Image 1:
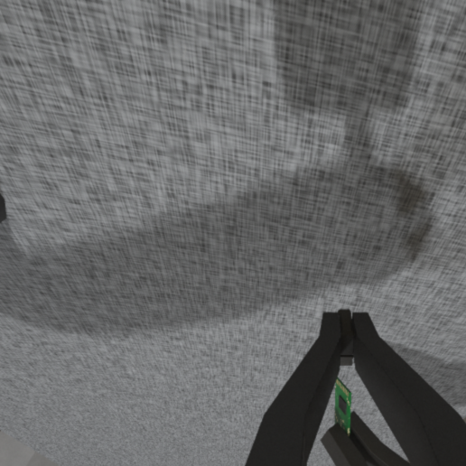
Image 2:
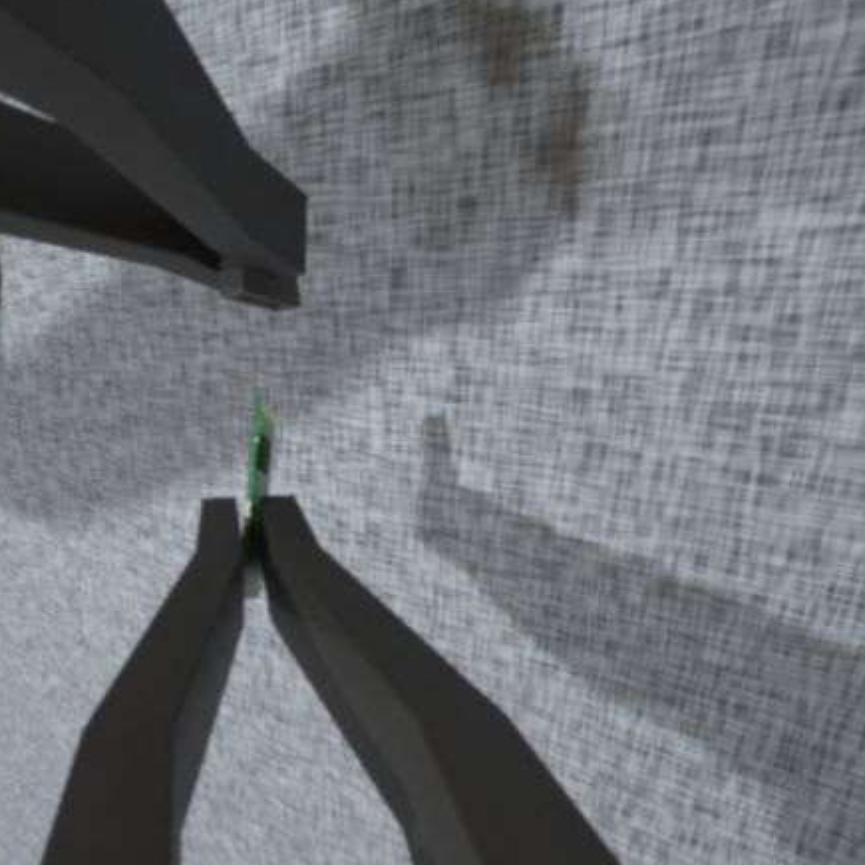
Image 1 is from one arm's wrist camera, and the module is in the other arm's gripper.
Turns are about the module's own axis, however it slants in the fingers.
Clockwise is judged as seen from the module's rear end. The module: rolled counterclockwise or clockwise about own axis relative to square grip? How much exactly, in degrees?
counterclockwise, 17°
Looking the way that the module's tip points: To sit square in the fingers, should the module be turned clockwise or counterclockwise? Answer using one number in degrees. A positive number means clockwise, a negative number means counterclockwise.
+17
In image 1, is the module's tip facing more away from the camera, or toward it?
toward
